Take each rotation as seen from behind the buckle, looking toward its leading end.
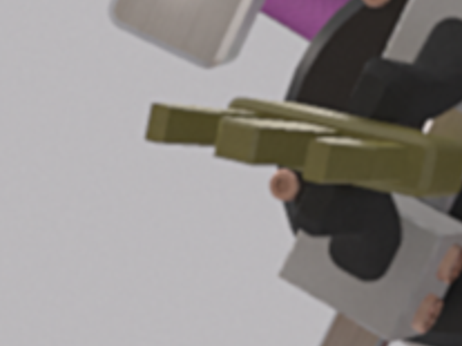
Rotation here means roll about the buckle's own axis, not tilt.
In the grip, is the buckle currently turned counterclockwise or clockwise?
Clockwise
